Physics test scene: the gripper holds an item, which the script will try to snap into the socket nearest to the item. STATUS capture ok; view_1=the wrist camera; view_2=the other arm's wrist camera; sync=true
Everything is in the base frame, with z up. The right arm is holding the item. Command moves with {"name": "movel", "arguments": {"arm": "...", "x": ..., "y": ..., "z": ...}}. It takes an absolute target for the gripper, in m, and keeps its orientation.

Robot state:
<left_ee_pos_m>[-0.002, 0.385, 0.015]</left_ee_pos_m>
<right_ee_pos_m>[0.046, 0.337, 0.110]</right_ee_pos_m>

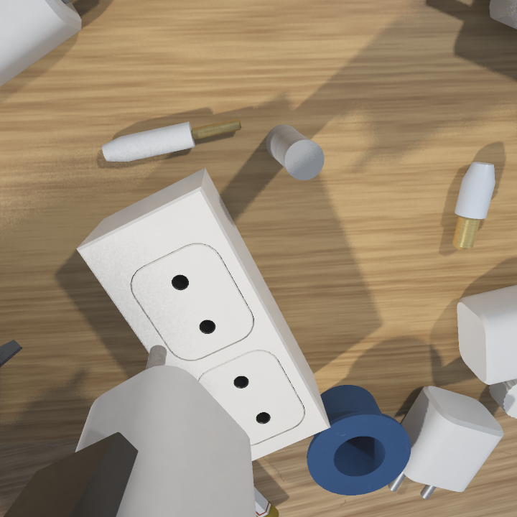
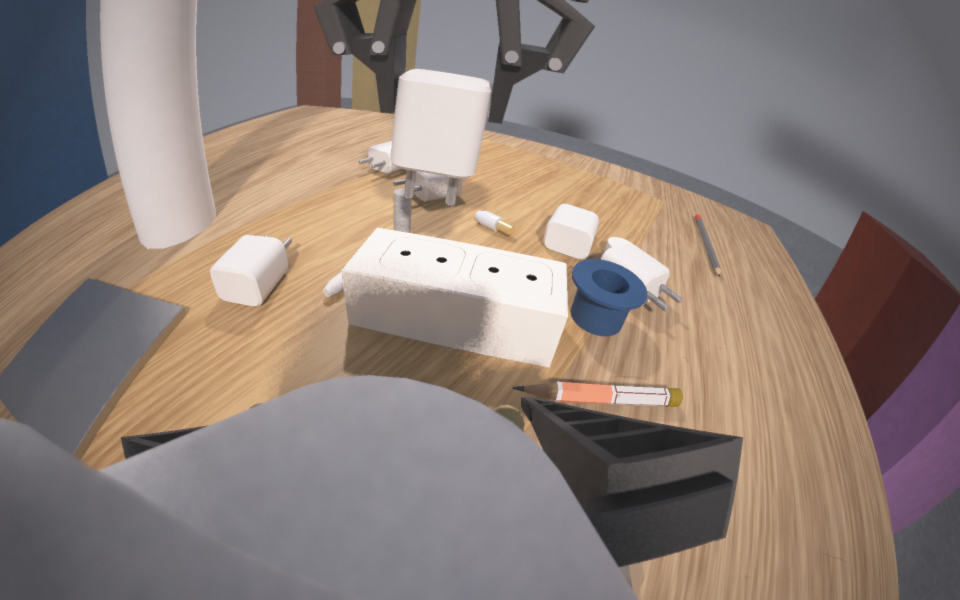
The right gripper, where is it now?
[0.046, 0.337, 0.110]
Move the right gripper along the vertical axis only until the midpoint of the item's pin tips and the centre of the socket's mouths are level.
{"name": "movel", "arguments": {"arm": "right", "x": 0.046, "y": 0.337, "z": 0.077}}
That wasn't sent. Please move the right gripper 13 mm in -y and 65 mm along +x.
{"name": "movel", "arguments": {"arm": "right", "x": 0.111, "y": 0.324, "z": 0.110}}
